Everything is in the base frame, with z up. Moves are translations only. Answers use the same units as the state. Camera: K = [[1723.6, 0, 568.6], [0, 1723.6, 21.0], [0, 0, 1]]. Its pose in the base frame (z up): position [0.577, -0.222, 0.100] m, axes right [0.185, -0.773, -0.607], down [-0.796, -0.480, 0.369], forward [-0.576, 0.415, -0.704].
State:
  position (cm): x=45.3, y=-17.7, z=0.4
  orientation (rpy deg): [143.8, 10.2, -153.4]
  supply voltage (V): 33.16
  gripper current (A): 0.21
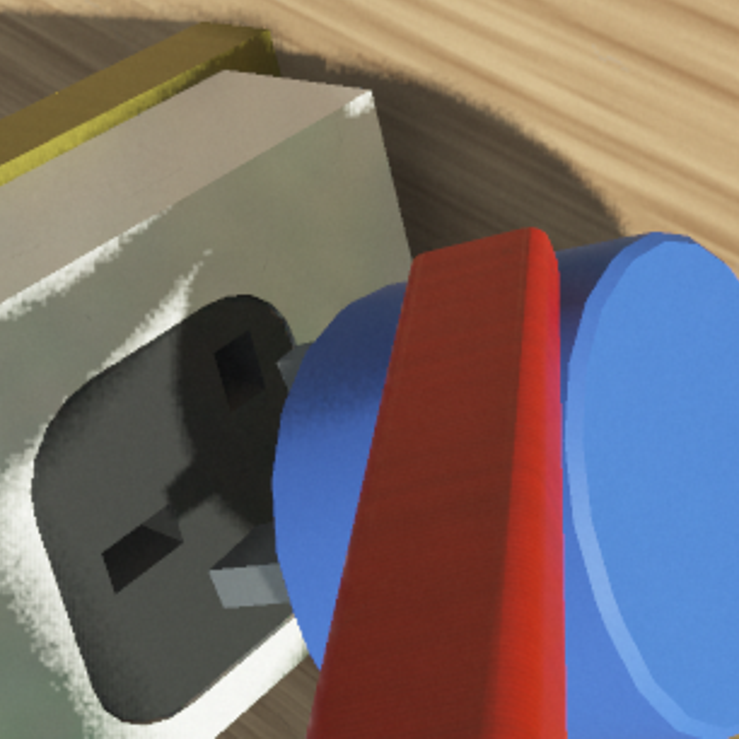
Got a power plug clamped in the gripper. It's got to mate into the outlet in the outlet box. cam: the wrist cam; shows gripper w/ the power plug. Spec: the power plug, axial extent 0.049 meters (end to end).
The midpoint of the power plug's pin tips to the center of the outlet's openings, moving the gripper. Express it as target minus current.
x=-0.8, y=1.2, z=0.0
